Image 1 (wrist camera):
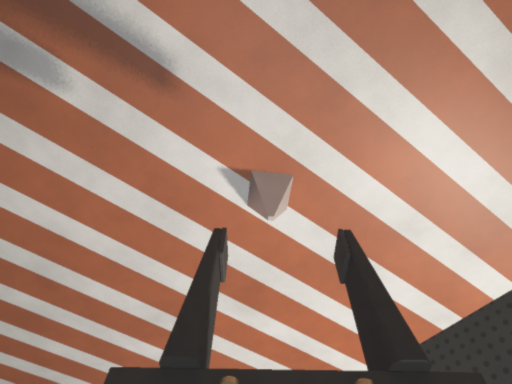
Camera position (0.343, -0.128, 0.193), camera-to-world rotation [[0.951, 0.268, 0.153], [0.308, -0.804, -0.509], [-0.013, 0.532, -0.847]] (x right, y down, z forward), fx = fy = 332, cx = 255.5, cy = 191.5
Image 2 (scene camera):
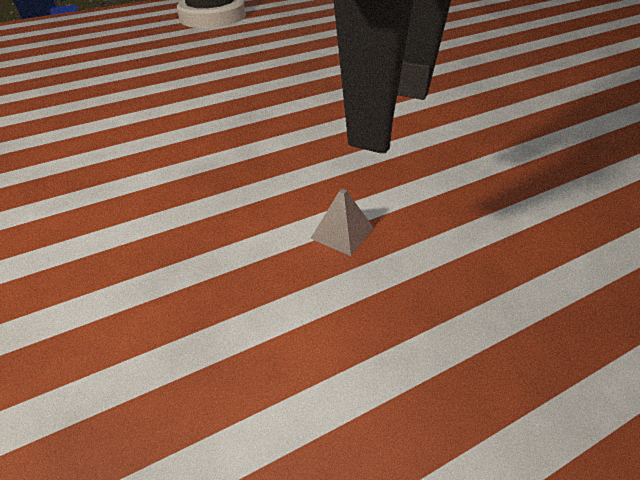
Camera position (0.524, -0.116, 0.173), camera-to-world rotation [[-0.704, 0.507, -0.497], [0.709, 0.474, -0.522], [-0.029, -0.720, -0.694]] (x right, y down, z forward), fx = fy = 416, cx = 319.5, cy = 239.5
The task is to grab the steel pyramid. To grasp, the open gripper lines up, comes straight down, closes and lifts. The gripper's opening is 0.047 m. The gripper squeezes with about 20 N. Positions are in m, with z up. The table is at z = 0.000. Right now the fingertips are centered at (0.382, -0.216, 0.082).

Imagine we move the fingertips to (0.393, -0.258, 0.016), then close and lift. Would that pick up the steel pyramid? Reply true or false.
false
